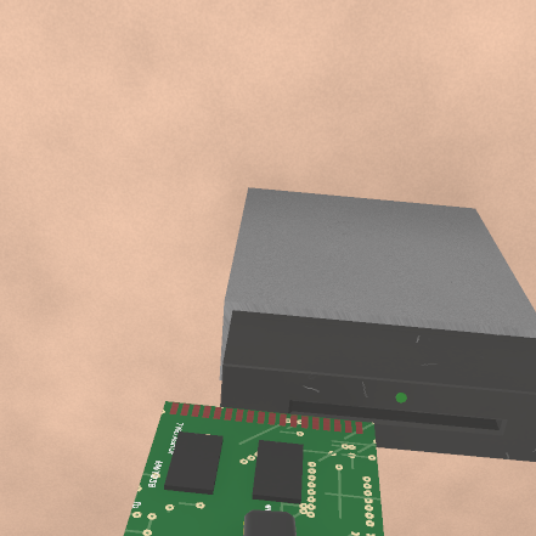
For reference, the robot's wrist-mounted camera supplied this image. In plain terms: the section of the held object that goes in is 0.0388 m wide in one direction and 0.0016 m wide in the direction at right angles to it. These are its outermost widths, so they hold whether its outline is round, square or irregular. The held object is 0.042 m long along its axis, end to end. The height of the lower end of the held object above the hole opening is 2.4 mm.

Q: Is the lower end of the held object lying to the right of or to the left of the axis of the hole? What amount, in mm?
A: 23.8 mm left

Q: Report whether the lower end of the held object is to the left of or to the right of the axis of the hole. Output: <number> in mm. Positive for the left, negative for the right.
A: +23.8

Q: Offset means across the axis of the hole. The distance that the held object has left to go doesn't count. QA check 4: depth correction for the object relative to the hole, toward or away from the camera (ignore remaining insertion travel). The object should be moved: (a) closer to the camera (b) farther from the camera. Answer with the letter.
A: b

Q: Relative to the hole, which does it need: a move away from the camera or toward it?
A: away

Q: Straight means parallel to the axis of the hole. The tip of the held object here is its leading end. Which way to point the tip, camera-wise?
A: Away from the camera.
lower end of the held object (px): (269, 414)
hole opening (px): (397, 417)
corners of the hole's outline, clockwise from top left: (293, 402), (503, 422), (500, 432), (291, 413)
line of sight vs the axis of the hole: 35°
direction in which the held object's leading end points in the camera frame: [0.07, -0.50, 0.86]
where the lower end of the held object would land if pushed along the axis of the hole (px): (269, 407)
